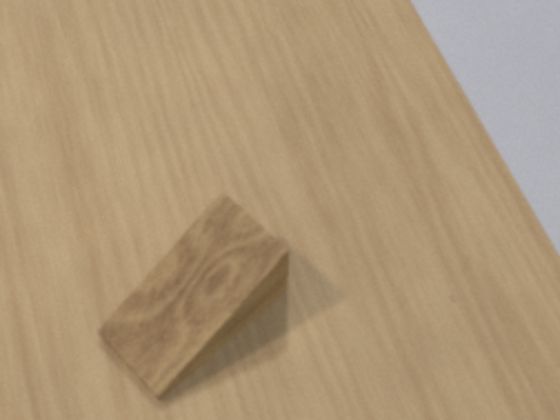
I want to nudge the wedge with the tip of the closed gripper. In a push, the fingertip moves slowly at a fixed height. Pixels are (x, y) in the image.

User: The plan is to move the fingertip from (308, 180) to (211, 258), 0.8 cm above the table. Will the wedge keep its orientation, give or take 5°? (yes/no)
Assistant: no
